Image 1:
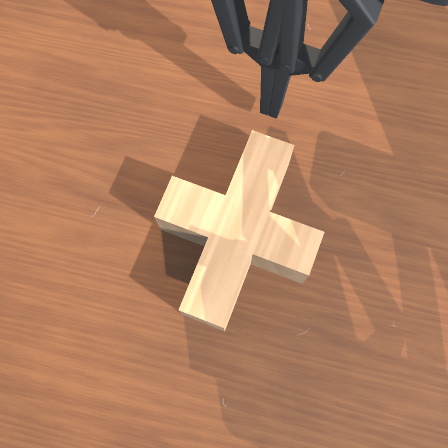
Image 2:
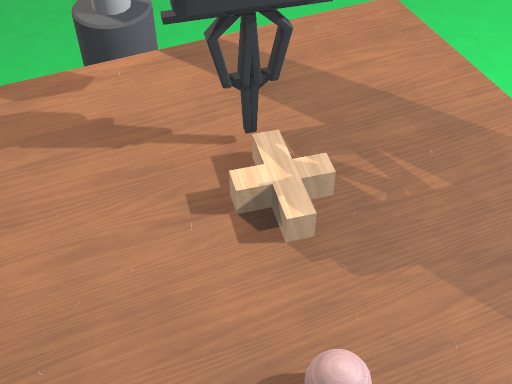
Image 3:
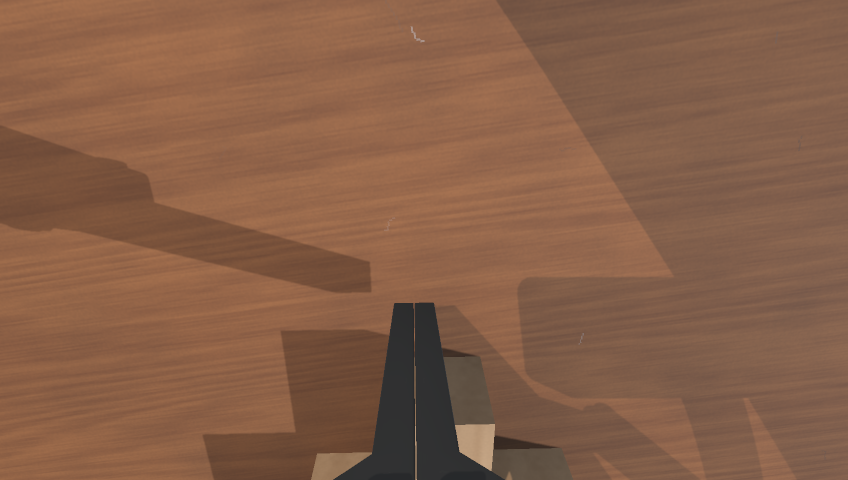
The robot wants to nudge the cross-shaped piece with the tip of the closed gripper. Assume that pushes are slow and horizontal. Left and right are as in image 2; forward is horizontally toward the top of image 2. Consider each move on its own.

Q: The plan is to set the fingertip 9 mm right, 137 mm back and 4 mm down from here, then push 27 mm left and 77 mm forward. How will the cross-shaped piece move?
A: It slides, and turns clockwise by about 35° (seen from above).

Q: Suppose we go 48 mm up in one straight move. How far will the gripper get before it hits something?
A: All the way

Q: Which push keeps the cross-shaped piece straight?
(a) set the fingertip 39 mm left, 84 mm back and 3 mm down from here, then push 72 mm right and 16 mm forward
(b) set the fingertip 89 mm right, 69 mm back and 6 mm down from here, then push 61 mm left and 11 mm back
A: (a)

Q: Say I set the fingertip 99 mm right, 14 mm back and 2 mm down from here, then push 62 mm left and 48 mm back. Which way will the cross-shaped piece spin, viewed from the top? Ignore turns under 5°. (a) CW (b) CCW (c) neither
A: a

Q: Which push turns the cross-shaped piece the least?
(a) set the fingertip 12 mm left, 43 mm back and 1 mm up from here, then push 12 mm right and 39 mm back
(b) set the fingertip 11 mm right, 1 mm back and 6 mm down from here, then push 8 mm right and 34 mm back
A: (b)

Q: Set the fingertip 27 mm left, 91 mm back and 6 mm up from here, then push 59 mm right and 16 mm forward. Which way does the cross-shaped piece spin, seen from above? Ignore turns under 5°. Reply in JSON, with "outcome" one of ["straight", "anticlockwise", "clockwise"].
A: {"outcome": "anticlockwise"}

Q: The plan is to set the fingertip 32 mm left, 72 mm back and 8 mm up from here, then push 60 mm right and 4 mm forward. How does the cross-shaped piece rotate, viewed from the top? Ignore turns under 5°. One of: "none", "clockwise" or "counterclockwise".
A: none

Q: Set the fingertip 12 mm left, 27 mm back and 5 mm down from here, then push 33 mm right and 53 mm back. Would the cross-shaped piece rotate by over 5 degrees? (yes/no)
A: yes

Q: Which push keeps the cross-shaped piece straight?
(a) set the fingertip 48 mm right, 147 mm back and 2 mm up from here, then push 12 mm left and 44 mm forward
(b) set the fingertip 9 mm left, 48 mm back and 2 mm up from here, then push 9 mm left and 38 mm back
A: (a)

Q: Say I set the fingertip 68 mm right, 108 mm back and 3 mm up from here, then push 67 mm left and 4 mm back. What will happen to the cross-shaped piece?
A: It slides, and turns clockwise by about 50° (seen from above).

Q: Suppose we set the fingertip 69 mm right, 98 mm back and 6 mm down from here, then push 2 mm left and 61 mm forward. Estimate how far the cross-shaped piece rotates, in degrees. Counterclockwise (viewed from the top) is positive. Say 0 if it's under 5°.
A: 34

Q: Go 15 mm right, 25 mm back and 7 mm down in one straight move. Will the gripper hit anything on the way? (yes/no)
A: yes

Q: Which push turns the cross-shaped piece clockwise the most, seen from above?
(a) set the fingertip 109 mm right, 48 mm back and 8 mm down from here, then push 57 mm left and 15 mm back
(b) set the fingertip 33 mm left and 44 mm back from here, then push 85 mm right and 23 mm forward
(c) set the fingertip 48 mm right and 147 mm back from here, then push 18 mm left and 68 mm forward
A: (b)
